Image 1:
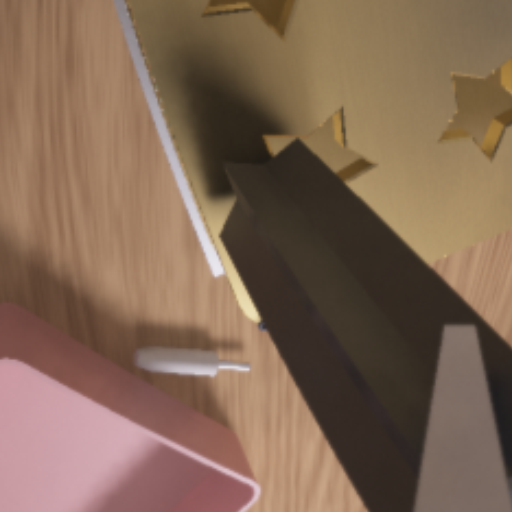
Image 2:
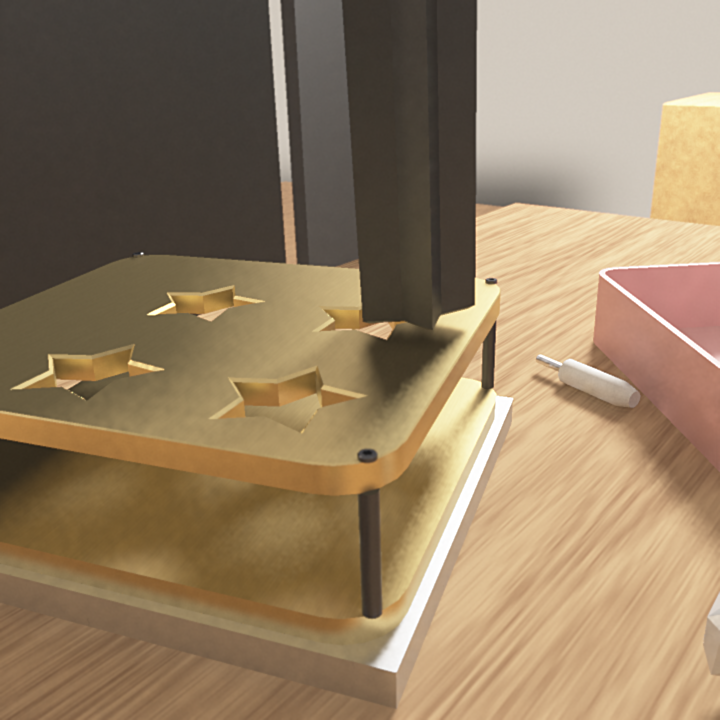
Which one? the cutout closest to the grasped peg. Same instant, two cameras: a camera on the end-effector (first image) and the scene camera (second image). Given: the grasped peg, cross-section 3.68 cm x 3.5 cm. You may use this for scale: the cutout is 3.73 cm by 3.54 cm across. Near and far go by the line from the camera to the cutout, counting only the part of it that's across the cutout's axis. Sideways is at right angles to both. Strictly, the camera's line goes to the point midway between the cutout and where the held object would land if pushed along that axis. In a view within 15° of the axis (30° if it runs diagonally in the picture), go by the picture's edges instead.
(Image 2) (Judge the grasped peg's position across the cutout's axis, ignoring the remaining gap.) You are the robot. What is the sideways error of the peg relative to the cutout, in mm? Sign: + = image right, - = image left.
+15 mm
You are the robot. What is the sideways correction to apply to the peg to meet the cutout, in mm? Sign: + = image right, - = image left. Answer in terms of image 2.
-15 mm
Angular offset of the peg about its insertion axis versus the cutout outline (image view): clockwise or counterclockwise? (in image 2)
clockwise
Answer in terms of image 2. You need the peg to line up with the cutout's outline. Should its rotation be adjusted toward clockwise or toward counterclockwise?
It should be adjusted toward counterclockwise.
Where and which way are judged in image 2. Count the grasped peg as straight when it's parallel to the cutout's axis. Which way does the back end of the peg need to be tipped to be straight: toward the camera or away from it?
The back end needs to be tipped away from the camera.
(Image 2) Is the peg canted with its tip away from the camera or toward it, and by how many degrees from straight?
Tip away from the camera, 4.0°
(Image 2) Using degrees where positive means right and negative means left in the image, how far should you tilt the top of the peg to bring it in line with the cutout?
1.7°
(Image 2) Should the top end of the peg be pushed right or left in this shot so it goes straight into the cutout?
Right.
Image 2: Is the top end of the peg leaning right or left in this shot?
Left.
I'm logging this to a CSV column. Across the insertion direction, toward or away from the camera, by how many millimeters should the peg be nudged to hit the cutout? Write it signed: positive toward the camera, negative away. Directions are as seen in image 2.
-5
